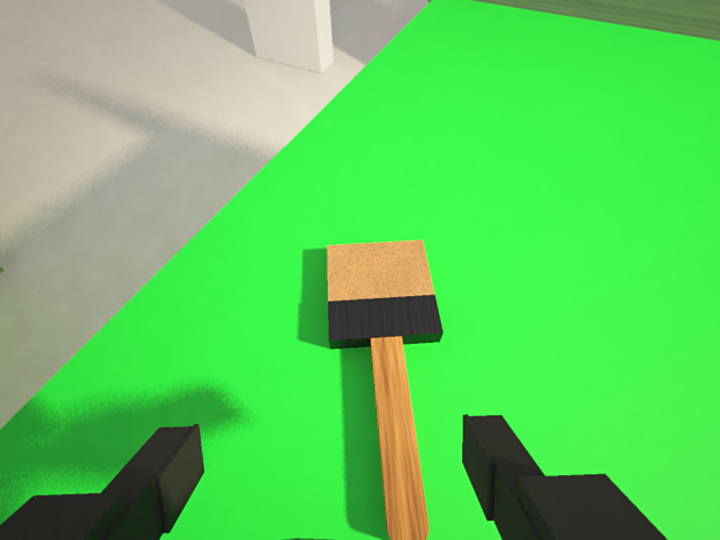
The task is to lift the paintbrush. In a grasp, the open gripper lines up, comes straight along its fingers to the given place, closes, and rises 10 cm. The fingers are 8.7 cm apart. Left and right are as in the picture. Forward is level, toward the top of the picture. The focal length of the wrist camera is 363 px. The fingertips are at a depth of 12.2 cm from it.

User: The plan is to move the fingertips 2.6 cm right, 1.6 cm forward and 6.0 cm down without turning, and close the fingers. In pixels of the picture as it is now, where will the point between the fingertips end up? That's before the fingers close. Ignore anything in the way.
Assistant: (395, 431)

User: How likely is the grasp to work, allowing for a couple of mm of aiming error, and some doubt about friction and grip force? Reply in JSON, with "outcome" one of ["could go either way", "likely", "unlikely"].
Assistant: {"outcome": "likely"}
